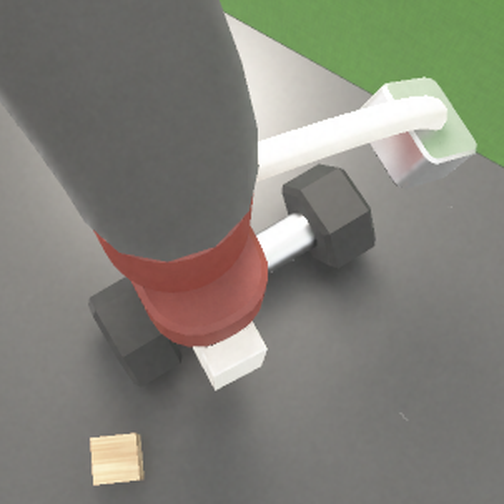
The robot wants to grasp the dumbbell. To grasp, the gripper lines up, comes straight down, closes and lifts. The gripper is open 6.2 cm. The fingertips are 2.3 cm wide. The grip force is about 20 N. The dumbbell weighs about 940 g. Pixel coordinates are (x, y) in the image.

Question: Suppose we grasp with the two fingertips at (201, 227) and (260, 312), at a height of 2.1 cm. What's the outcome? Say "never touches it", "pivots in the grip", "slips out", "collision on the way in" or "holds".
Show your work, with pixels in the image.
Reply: Way in: clear.
The fingers overlap it by 1.7 cm from their tips.
Width at the pads: 2.4 cm
Once gripped, the pads press on it head-on.
Weight: about 940 g
Center of mass: (233, 271), 0.1 cm horizontally from the middle of where it's gripped
The pads can hold that.
Answer: holds
